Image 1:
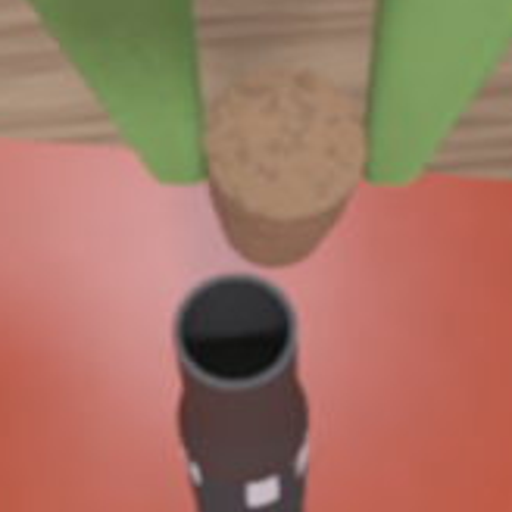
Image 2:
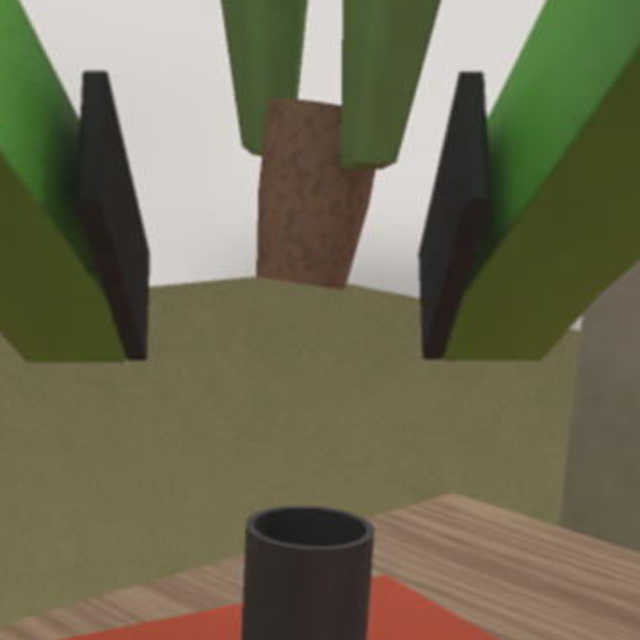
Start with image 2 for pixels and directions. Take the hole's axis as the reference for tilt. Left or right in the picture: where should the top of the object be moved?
Left
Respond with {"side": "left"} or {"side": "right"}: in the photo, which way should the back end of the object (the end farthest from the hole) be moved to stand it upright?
{"side": "left"}
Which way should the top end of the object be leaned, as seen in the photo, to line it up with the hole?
Left
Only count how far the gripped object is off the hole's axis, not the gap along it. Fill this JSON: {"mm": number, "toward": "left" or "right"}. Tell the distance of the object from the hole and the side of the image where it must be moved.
{"mm": 4, "toward": "right"}
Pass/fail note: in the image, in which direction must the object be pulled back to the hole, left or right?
Right
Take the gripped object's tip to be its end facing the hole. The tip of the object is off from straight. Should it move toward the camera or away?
away
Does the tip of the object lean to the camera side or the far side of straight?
It leans to the camera side, by 9°.
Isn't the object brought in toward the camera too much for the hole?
No
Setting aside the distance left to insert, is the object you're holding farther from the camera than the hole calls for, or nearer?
Farther
